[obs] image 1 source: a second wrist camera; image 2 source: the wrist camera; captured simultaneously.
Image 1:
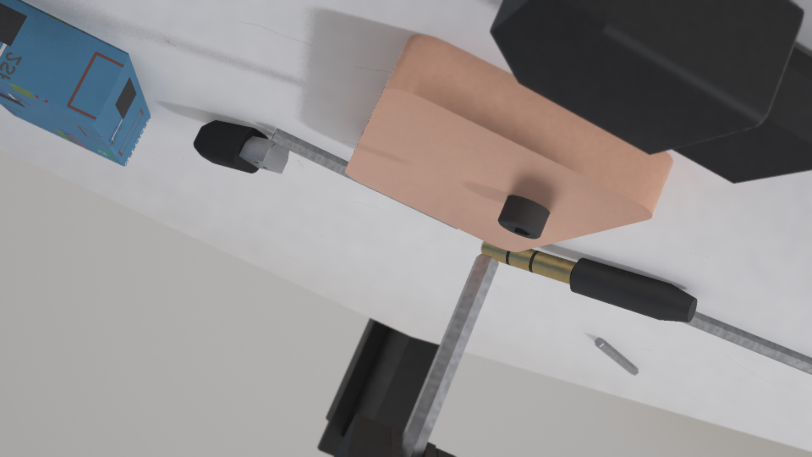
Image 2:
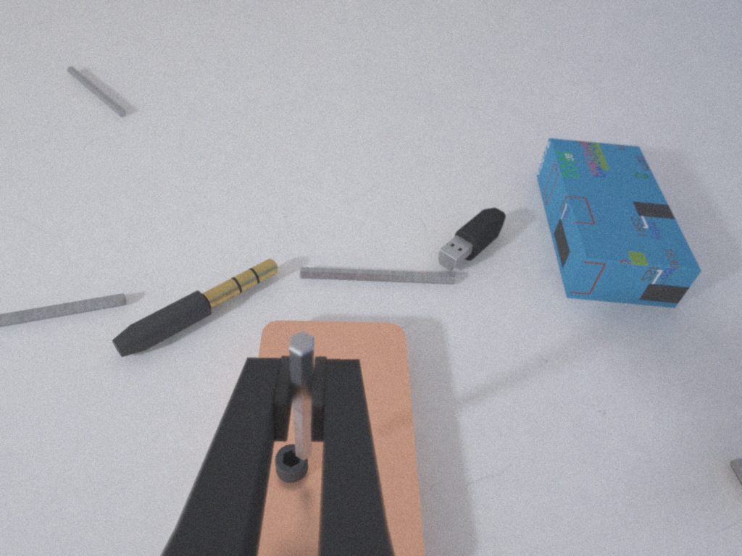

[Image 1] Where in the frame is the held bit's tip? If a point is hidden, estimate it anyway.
(488, 259)
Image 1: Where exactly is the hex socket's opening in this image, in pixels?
(518, 230)
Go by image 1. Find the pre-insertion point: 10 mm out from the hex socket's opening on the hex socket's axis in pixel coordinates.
(497, 278)
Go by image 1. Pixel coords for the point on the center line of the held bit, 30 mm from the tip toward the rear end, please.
(425, 412)
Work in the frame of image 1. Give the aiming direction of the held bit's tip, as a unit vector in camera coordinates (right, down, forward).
[0.39, -0.86, 0.32]
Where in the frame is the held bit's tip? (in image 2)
(303, 451)
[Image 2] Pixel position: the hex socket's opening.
(291, 458)
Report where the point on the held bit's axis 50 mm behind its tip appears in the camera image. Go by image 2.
(302, 366)
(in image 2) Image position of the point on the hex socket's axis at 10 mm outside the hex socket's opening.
(289, 440)
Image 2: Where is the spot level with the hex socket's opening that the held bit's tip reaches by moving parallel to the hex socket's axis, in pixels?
(304, 465)
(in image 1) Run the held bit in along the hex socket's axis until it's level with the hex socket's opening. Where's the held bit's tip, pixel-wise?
(504, 221)
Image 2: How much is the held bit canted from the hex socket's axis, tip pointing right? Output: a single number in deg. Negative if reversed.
0
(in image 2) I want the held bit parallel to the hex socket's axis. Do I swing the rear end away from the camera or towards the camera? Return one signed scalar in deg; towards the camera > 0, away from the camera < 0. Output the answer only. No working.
-10
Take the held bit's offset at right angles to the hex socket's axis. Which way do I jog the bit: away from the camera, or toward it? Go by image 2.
away
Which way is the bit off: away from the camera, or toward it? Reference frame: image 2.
toward
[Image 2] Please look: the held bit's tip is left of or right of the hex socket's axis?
right
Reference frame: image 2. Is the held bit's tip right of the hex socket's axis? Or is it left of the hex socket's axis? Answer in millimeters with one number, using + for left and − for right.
-3.3
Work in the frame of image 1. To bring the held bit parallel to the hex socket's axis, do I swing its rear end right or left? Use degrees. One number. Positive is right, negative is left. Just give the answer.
-1
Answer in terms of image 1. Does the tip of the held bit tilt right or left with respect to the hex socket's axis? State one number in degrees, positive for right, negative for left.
-1
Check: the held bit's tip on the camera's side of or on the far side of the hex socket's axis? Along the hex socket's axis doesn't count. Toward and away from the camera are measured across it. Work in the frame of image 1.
camera's side
